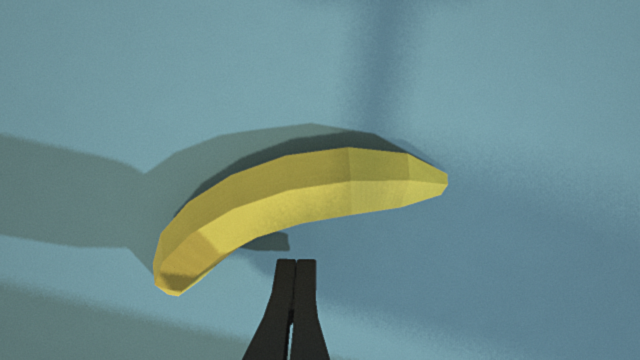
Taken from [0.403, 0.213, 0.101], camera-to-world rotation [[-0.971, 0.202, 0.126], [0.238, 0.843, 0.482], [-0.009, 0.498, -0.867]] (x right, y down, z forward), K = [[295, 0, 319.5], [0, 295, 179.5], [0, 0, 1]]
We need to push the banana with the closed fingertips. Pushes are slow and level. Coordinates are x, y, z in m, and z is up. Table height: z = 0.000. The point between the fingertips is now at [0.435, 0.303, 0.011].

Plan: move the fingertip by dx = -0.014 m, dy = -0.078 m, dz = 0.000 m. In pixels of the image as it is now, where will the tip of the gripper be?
[267, 70]

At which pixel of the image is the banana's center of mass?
[262, 215]

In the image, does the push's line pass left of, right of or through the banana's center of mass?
Right of it

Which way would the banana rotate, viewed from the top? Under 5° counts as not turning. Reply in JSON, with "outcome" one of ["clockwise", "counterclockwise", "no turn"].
{"outcome": "counterclockwise"}
